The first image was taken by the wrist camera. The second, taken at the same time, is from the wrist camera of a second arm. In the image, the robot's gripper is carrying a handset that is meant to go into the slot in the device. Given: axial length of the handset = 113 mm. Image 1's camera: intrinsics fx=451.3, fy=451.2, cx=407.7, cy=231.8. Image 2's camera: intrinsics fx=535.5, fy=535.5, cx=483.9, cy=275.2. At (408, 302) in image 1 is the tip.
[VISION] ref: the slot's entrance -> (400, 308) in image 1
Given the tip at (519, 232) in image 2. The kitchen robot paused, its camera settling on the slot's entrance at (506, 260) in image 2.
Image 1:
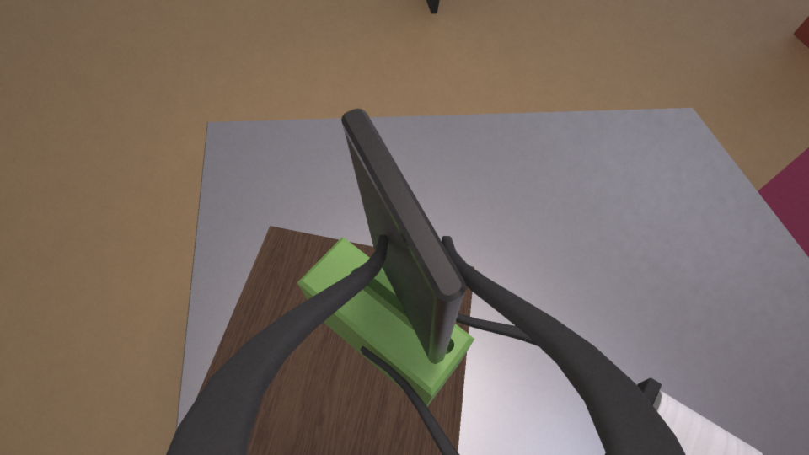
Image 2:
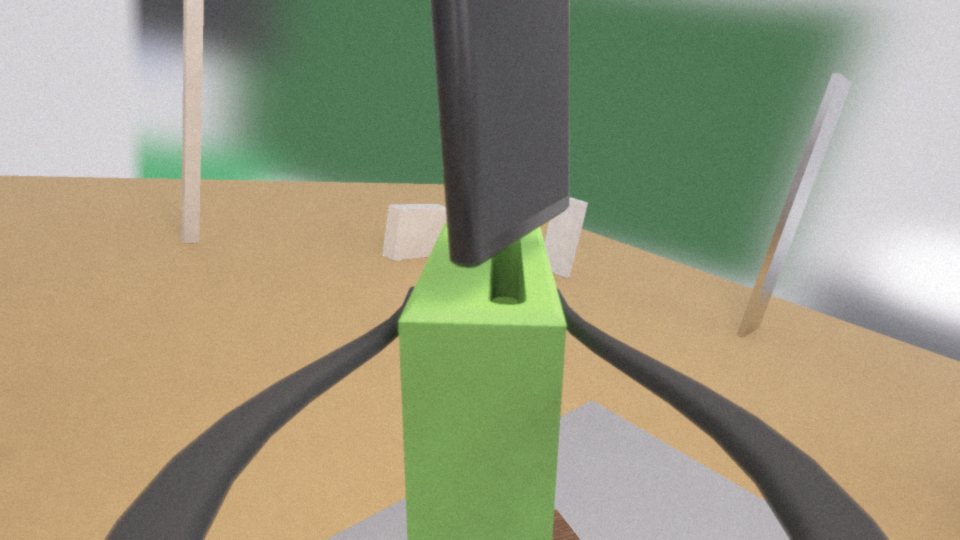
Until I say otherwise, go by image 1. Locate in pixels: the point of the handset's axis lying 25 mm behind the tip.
(406, 287)
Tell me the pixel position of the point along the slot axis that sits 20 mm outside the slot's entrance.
(400, 296)
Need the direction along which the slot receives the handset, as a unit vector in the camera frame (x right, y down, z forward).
[-0.02, 0.45, 0.89]
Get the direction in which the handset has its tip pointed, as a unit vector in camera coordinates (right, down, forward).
[0.03, 0.41, 0.91]
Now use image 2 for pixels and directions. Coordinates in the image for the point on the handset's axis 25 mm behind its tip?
(516, 137)
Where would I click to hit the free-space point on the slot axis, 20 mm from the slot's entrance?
(508, 188)
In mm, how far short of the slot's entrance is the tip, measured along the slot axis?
8.6 mm
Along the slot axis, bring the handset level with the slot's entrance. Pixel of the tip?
(518, 263)
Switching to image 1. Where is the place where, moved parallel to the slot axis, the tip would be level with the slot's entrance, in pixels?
(408, 307)
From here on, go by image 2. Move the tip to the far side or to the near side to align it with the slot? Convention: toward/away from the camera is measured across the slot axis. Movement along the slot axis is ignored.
far side
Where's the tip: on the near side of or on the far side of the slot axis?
near side
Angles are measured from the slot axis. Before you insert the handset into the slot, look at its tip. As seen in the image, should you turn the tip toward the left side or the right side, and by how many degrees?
The left side, 4 degrees
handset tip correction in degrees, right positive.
-4
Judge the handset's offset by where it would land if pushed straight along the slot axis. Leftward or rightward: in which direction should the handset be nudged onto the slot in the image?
Leftward
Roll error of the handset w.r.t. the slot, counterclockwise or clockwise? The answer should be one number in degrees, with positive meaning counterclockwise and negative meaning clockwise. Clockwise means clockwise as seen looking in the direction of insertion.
-24
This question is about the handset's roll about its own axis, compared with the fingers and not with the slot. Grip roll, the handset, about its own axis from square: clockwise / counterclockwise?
counterclockwise
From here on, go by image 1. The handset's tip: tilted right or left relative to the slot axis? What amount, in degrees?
2 degrees right
